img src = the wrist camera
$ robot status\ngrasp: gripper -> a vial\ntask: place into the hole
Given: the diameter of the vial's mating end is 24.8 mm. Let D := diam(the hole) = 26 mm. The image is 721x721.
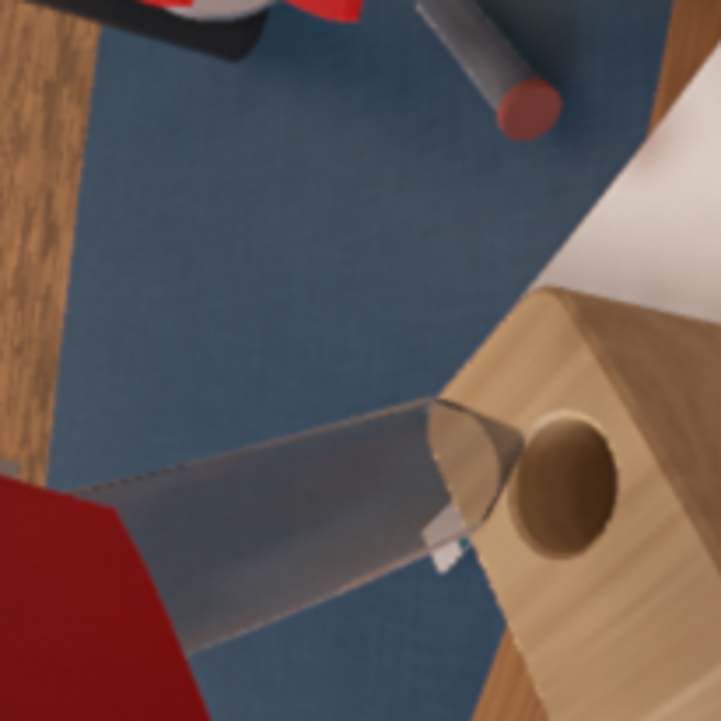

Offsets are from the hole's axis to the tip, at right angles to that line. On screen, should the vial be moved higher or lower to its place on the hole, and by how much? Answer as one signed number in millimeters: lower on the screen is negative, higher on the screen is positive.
-7.7 mm

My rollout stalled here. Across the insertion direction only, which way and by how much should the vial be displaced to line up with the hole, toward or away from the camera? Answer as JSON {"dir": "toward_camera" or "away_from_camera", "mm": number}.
{"dir": "toward_camera", "mm": 4.5}

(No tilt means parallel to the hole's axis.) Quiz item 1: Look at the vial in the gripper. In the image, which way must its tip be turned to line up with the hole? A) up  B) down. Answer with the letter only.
B

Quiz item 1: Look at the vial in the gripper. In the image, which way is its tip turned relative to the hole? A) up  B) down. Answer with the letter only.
A

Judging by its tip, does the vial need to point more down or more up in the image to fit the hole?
down

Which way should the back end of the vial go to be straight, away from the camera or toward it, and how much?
Away from the camera, 10 degrees.

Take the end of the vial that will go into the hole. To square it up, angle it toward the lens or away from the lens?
Toward the lens

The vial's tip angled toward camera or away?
away
